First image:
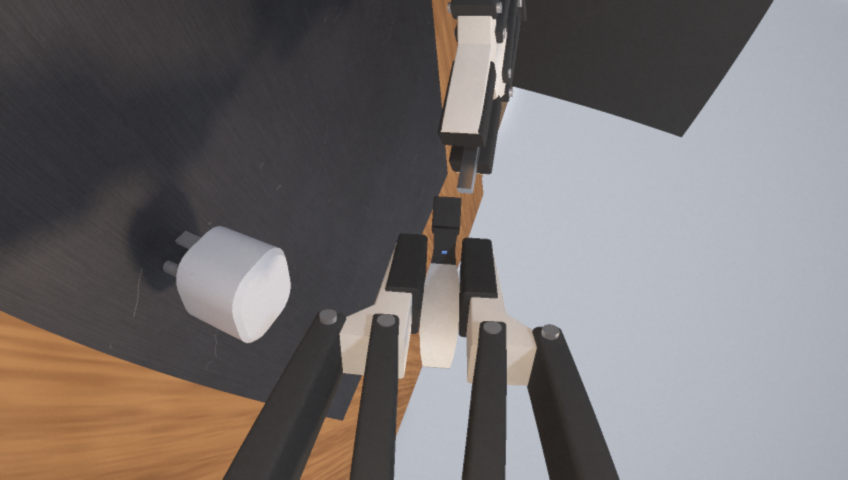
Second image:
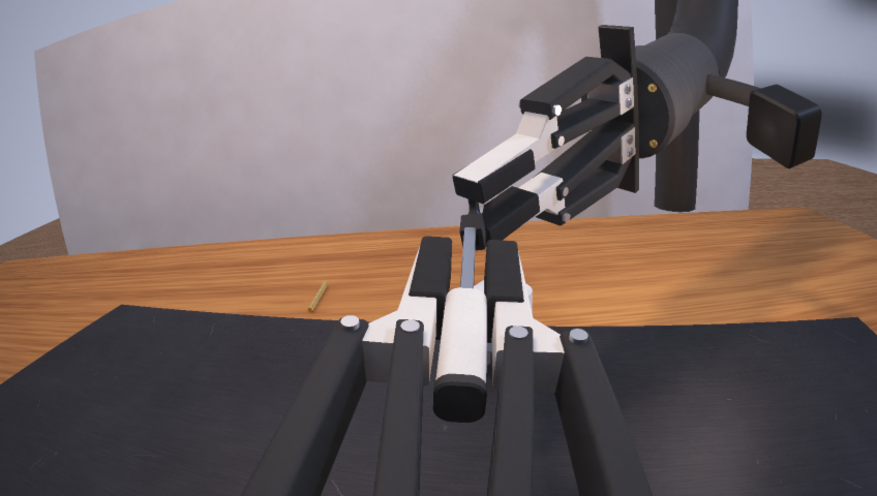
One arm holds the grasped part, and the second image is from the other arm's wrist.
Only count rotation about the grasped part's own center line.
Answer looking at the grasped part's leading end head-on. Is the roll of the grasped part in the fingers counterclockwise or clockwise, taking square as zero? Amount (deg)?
0°

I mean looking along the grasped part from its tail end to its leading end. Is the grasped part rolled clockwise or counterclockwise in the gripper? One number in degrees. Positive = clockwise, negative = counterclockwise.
0

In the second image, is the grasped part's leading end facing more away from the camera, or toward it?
Toward
